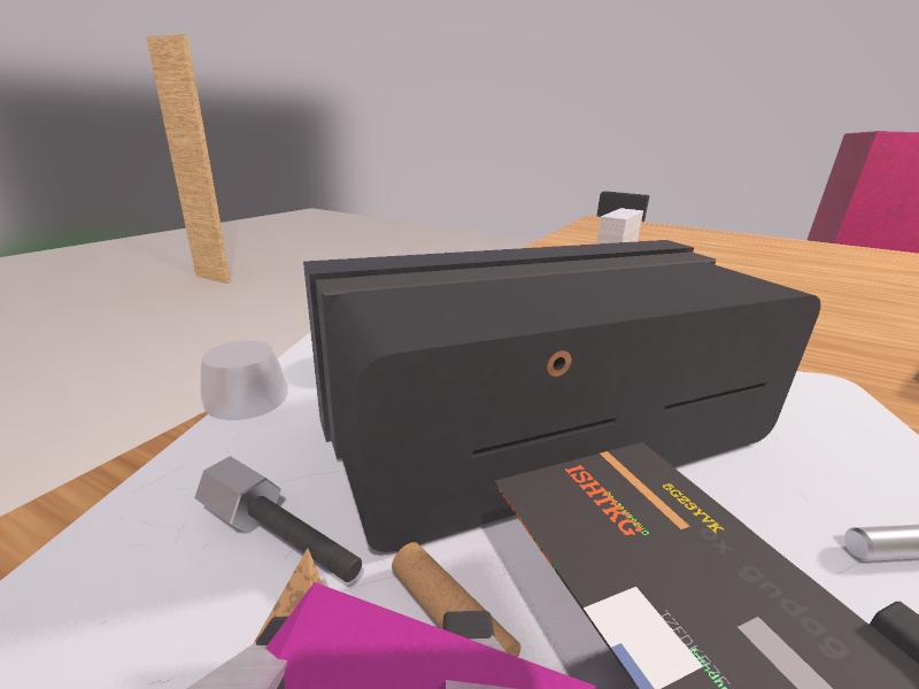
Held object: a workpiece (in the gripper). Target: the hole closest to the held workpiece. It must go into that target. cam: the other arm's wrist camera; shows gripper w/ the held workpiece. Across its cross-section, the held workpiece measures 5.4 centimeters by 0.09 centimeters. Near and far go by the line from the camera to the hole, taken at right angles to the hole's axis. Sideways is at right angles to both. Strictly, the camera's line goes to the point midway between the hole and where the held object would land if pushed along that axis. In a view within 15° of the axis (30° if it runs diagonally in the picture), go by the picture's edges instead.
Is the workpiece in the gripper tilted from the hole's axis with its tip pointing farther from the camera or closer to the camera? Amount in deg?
0 deg

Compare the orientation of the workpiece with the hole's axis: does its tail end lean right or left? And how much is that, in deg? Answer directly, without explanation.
0 deg
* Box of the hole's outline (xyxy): [475, 419, 613, 455]
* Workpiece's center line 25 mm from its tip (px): x=628, y=518
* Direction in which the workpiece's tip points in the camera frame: [-0.39, -0.41, 0.83]
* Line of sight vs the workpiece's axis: 53 deg
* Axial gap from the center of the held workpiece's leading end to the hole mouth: 14 mm
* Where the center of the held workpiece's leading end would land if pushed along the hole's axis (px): x=548, y=435
